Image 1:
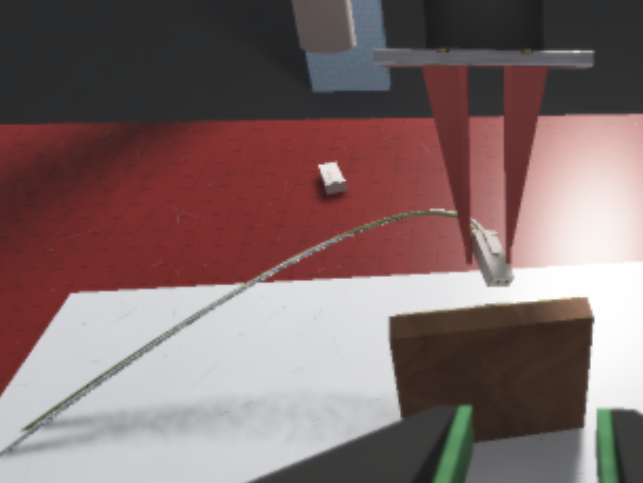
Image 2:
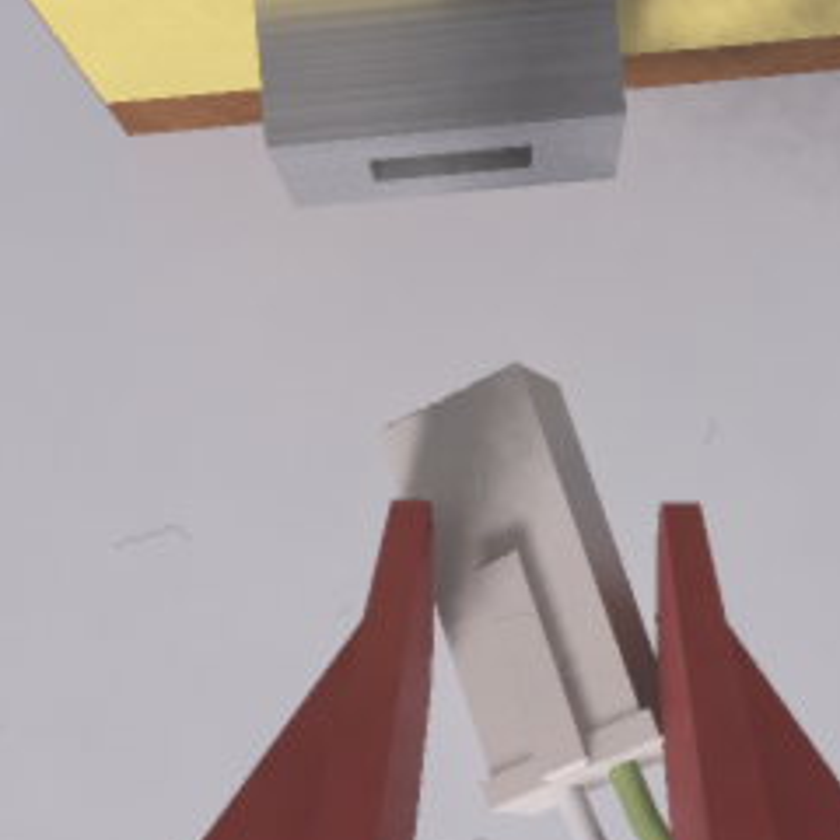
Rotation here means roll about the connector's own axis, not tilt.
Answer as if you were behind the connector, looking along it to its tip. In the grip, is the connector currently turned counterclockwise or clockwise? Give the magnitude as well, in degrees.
counterclockwise, 26°
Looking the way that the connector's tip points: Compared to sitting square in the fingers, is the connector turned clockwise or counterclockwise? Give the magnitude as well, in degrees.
counterclockwise, 26°
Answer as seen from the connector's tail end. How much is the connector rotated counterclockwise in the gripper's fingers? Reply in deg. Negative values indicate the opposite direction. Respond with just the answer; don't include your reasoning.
26
